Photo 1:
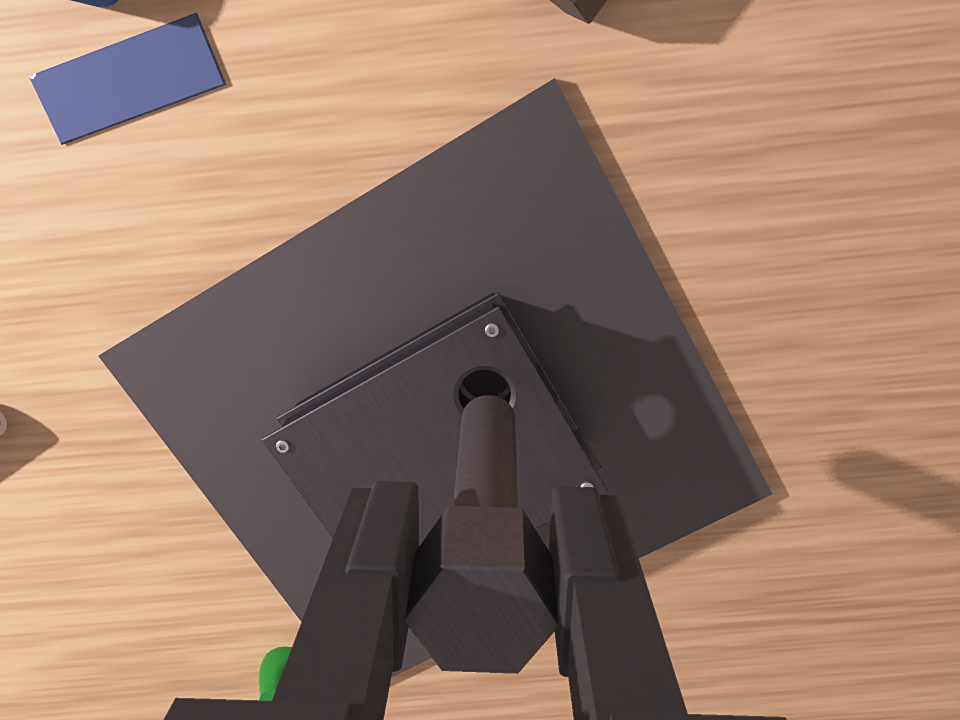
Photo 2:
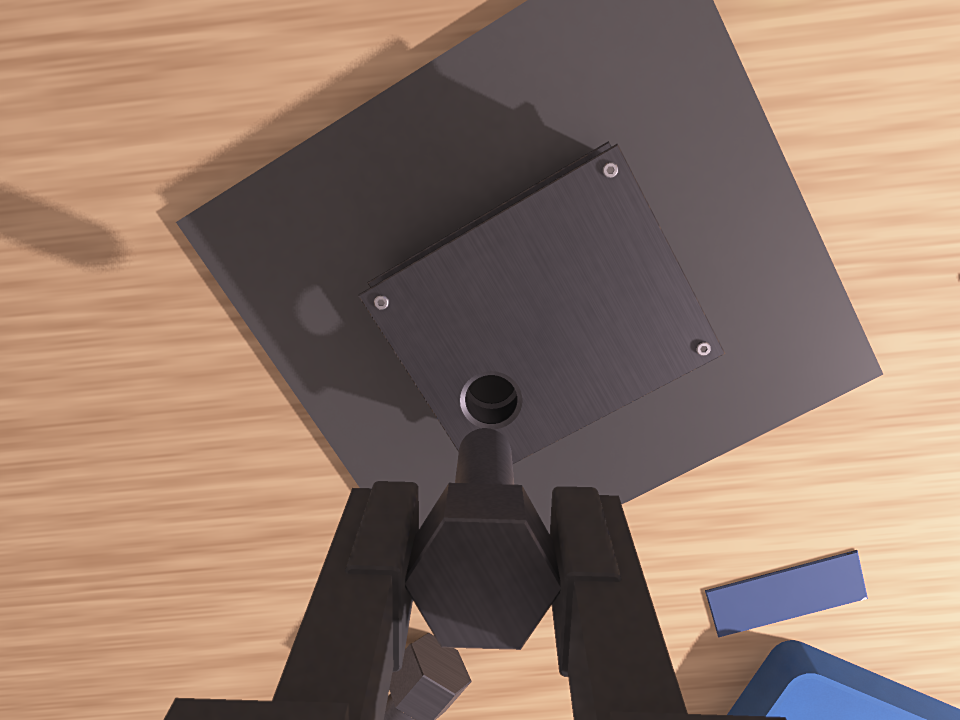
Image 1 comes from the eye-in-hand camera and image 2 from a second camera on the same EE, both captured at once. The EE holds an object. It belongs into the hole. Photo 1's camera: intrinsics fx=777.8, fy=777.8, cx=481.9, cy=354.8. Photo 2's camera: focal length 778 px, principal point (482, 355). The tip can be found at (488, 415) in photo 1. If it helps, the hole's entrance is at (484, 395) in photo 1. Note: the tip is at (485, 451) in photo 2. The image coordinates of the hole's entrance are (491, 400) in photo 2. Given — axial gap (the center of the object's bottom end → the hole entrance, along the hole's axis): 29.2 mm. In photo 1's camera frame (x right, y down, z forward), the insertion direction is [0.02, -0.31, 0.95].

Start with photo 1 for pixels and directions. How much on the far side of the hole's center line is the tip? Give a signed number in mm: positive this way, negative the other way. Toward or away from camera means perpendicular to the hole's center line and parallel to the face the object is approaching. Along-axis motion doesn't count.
-4.9
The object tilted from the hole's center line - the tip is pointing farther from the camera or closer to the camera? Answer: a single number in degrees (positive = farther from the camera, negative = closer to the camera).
-6.6
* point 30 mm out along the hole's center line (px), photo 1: (483, 432)
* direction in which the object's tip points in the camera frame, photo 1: [0.02, -0.41, 0.91]
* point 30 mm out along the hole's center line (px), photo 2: (490, 437)
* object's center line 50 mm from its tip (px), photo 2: (484, 518)
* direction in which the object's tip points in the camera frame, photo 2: [0.01, -0.19, 0.98]
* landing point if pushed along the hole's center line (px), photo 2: (486, 414)
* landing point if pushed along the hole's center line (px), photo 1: (489, 381)
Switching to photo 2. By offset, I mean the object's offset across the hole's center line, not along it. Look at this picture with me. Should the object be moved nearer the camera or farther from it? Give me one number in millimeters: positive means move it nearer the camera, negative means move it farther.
+4.9 mm
